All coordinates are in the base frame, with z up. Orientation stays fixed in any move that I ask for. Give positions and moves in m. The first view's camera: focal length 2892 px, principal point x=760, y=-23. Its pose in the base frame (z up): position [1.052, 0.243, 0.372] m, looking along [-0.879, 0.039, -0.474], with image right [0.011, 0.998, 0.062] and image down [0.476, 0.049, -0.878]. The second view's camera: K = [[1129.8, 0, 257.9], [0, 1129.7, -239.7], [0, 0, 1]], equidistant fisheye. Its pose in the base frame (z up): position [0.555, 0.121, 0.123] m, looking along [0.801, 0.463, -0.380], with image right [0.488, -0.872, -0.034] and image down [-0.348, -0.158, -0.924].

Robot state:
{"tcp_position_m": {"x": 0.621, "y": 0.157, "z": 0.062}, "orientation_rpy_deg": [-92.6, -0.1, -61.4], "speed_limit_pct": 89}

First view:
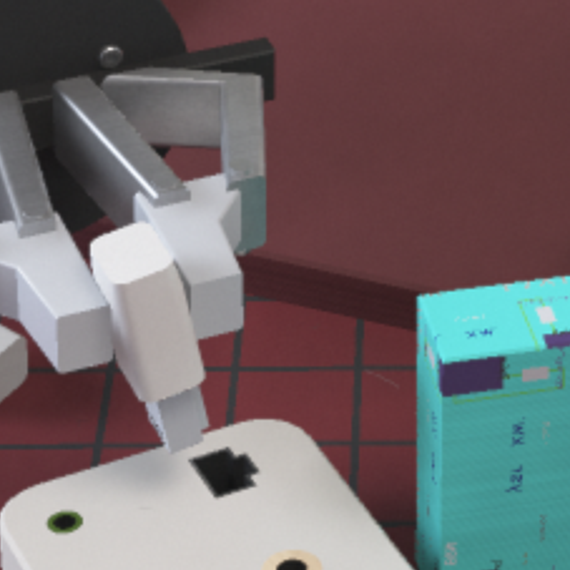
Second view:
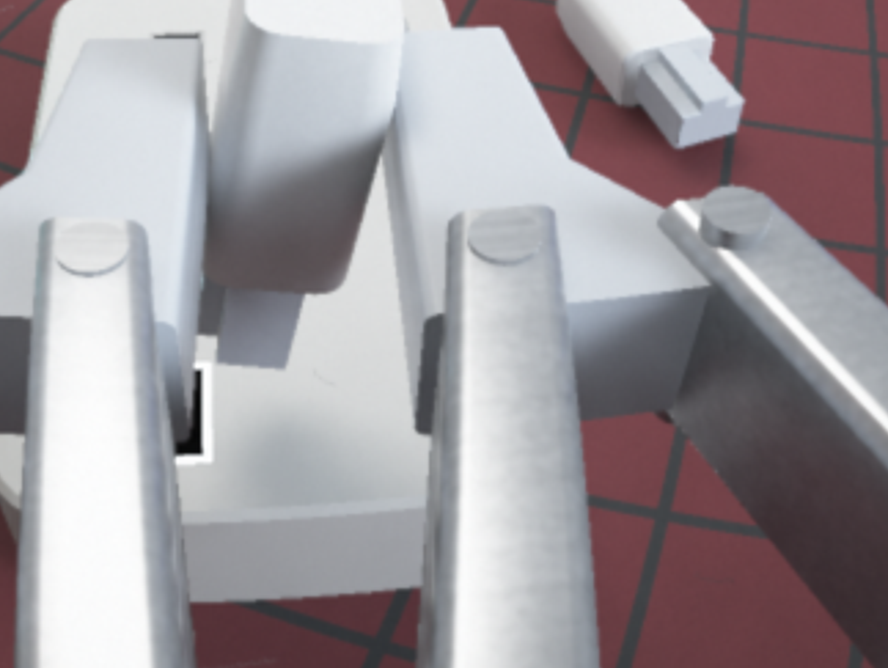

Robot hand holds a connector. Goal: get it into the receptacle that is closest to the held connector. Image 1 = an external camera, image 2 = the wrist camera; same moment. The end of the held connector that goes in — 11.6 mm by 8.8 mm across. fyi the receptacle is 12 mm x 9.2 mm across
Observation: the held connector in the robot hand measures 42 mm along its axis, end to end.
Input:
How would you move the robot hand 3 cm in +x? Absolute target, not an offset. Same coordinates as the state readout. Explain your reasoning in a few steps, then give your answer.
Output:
Now at {"x": 0.621, "y": 0.157, "z": 0.062}
Move by {"x": 0.030, "y": 0.000, "z": 0.000}
x: 0.621 + 0.030 = 0.651
y: 0.157 + 0.000 = 0.157
z: 0.062 + 0.000 = 0.062
Answer: {"x": 0.651, "y": 0.157, "z": 0.062}
